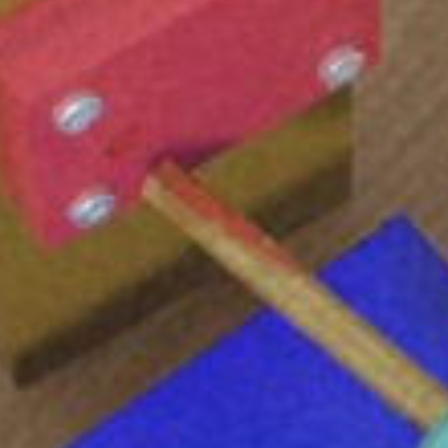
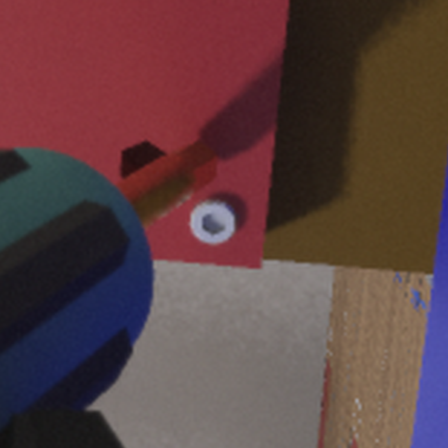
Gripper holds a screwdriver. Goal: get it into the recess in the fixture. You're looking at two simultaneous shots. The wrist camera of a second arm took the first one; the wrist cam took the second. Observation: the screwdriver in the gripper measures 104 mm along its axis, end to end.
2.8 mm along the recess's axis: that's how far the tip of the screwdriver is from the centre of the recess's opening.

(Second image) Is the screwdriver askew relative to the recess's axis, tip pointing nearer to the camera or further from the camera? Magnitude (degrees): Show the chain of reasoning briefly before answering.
Tip at (197, 163)
50 mm back along its center line: (38, 266)
If it were straight, that would be at (177, 366)
The difference has a component of 70.8 px nearer to the camera
At about 10.94 px/mm, that's 70.8 / 10.94 = 6.5 mm
Its tail end leans asin(6.5 / 50) = 7° that way, so its tip points further from the camera
So: 7 deg further

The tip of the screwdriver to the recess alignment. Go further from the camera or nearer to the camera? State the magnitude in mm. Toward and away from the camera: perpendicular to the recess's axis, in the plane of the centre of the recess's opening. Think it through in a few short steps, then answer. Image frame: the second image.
The second image: tip at (197, 163), recess at (144, 165)
The first image: tip at (160, 178), recess at (128, 140)
Let g be the gap along the axis, d the offset away from the second image's camera, and s the offset to the right in the second image
s ≈ 5.5 mm
In the second image it looks -1.1 mm out along the axis: 0.34 g + 0.94 d - 0.04 s = -1.1
In the first image it looks 5.2 mm out along the axis: 0.89 g - 0.13 d + 0.43 s = 5.2
Solving: g = 2.9 mm, d = -2.0 mm
So: 2.0 mm further
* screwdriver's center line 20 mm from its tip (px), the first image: (281, 282)
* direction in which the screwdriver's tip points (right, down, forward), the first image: [-0.62, -0.57, 0.53]
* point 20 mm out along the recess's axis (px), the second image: (132, 233)
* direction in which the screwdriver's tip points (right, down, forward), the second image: [0.44, -0.20, 0.87]
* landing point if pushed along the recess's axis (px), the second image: (197, 154)
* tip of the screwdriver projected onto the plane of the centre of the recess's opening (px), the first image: (145, 158)

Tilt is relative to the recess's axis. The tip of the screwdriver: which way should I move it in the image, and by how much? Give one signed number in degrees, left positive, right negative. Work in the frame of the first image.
-11°
